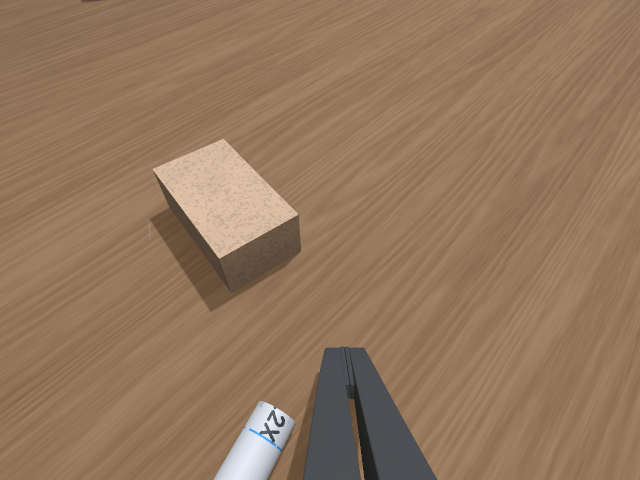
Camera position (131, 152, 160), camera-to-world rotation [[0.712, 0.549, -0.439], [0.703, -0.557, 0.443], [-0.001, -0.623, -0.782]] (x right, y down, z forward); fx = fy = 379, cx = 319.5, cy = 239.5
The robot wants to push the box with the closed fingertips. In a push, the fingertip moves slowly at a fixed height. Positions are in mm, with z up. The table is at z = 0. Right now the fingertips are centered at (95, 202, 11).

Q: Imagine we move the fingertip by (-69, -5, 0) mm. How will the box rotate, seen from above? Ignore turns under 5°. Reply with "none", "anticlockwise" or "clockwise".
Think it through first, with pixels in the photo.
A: The push goes from (344, 352) to (230, 262).
In the photo, it goes mostly left.
The center of mass is at (227, 210). Projected to the push's height, it's at (228, 214).
The push's line passes below the center of mass.
Pushing left, below the center of mass, turns it clockwise.
Answer: clockwise
